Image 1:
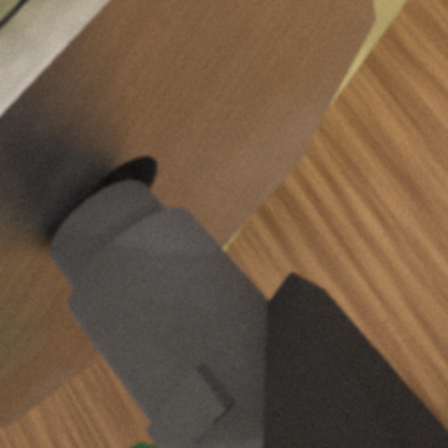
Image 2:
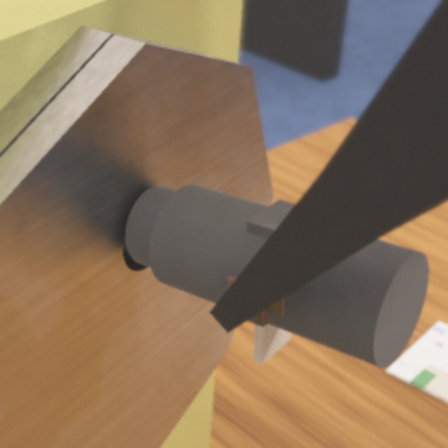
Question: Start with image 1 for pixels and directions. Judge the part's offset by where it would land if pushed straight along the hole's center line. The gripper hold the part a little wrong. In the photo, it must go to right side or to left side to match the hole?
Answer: Right side

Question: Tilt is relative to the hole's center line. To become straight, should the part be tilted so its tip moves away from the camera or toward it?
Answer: It should be tilted so its tip moves toward the camera.

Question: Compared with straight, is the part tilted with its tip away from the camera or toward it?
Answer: It's tilted with its tip away from the camera.

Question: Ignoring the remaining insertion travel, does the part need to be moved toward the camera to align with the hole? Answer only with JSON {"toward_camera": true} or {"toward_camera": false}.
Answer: {"toward_camera": false}

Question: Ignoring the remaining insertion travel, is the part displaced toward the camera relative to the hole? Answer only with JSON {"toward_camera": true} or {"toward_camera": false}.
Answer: {"toward_camera": true}

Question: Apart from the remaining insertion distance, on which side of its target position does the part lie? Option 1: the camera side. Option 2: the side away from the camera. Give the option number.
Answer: 1

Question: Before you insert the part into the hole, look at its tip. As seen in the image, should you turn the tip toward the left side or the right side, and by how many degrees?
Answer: The left side, 3 degrees

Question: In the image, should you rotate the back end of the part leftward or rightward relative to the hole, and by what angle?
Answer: Rightward, 3°

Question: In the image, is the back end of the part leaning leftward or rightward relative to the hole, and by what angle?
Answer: Leftward, 3°
